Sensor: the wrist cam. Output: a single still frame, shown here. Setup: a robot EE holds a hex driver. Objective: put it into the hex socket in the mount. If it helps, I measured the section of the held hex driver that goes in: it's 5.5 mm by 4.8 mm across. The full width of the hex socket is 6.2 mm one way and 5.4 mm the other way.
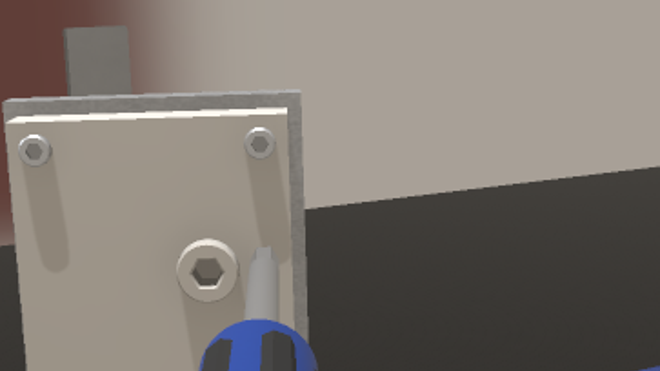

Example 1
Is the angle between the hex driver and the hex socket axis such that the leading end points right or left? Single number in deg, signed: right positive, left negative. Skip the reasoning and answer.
0.0
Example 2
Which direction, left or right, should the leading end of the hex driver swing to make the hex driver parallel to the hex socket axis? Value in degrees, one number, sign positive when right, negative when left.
0.0
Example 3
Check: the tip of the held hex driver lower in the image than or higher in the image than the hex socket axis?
higher
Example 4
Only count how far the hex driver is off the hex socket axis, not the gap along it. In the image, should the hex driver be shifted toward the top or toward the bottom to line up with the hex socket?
Toward the bottom
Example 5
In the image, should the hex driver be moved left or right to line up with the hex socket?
Left
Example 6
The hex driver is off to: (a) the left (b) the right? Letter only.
b
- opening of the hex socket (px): [207, 273]
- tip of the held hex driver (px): [264, 258]
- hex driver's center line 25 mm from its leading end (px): [262, 292]
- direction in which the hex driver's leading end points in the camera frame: [-0.02, -0.23, 0.97]
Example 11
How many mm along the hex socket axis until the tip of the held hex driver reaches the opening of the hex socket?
Hard to tell when looking along the axis: about 0 to 20 mm. A look from the side would help.
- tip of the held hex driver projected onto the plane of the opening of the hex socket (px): [264, 256]
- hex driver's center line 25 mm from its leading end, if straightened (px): [262, 292]
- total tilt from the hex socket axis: 0.0°
